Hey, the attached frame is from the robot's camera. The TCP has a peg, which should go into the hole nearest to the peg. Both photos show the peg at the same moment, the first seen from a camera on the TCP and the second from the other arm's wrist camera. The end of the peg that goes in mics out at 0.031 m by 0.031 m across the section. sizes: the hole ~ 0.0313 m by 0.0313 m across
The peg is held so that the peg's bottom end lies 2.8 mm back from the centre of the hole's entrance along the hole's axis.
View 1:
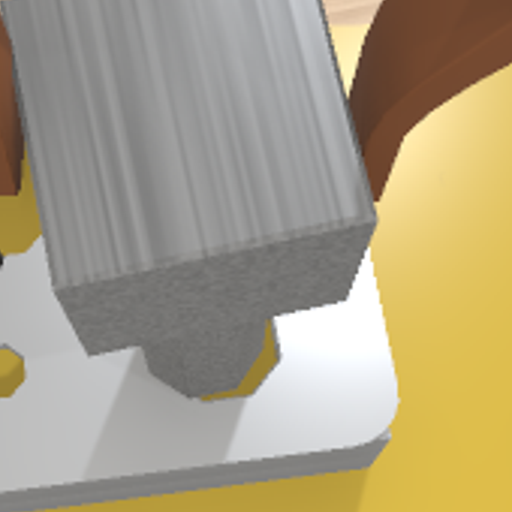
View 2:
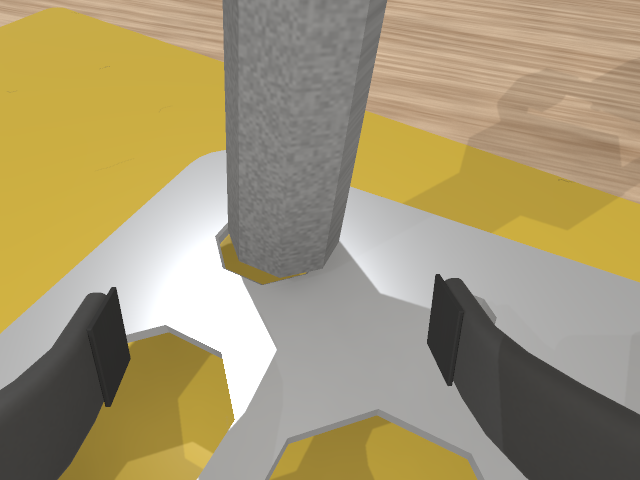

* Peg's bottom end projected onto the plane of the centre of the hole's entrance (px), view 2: (284,245)
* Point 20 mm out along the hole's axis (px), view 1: (222,312)
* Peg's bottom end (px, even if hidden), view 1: (201,340)
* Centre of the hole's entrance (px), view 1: (218,343)
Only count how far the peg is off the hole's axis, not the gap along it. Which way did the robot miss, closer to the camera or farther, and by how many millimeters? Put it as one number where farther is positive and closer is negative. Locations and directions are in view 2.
-3 mm
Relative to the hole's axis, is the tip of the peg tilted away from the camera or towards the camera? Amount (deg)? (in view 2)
Towards, 3°
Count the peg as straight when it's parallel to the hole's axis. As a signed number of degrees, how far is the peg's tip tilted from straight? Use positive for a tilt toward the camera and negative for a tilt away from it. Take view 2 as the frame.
+3°
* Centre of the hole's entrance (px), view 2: (271,239)
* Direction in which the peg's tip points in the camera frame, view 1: [0.08, 0.16, 0.98]
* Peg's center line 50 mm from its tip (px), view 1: (196,277)
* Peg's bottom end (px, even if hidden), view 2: (283,239)
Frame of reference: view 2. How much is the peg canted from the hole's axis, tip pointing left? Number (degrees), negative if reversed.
7
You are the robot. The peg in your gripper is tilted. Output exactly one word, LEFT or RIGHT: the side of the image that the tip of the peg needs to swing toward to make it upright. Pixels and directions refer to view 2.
RIGHT
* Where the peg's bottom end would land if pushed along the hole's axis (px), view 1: (201,344)
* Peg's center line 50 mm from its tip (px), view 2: (297,83)
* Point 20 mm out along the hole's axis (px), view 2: (265,191)
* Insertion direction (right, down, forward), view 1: [0.02, 0.28, 0.96]
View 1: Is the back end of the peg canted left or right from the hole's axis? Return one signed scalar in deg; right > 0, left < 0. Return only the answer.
-3
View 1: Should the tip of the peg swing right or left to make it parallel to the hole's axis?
Left
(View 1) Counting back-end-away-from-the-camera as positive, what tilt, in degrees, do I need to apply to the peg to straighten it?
7 degrees
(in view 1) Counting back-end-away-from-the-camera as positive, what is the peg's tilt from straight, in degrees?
-7 degrees
